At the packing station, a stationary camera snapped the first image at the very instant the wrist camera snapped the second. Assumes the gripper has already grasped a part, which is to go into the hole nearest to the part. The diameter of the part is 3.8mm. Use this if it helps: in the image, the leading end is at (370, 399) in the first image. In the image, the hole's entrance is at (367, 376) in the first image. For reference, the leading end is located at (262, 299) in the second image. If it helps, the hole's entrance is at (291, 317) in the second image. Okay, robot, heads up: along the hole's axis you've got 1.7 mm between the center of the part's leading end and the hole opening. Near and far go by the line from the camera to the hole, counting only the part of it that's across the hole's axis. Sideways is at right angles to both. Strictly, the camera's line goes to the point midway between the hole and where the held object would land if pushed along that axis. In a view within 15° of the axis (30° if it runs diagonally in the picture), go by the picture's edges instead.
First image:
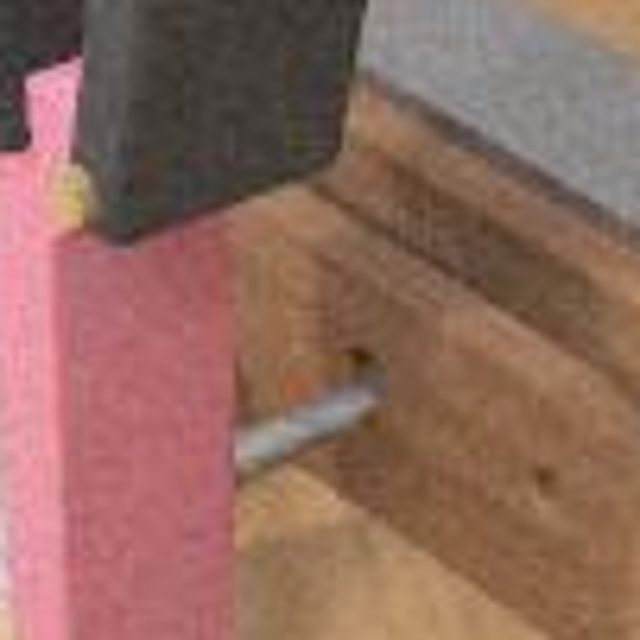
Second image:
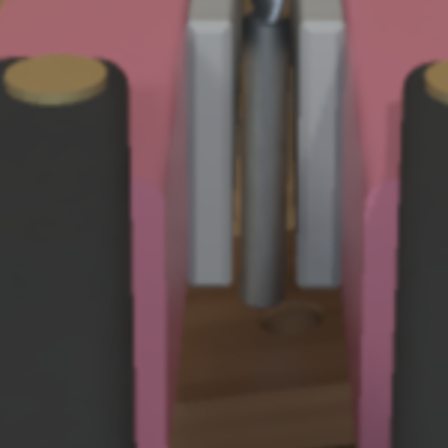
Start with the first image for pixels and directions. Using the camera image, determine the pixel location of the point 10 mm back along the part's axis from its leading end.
(272, 443)
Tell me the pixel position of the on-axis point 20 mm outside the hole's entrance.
(191, 483)
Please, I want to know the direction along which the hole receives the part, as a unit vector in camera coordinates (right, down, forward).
[0.72, -0.39, 0.57]
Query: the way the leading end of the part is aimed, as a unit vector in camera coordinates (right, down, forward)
[0.82, -0.32, 0.47]
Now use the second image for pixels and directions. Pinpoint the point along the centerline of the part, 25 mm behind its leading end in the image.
(266, 10)
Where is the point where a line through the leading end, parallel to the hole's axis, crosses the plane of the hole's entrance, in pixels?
(265, 318)
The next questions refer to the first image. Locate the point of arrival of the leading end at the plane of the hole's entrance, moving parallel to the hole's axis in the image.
(385, 390)
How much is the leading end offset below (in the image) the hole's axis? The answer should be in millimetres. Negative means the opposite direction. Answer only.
1.8
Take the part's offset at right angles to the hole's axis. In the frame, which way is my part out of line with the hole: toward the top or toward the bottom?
bottom
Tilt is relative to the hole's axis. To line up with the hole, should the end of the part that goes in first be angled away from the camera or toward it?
away
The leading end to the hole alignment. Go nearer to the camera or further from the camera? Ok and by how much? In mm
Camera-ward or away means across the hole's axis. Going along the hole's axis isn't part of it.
further, 1.3 mm
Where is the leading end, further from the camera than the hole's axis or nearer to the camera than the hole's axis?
nearer
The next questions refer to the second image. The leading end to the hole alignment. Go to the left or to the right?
right
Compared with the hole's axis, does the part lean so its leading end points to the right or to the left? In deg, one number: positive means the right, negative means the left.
-9
